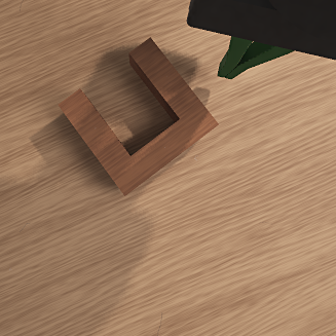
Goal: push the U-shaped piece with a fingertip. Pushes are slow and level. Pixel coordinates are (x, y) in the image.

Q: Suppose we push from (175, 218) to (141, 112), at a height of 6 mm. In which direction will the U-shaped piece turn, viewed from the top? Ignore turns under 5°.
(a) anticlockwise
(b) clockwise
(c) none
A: c
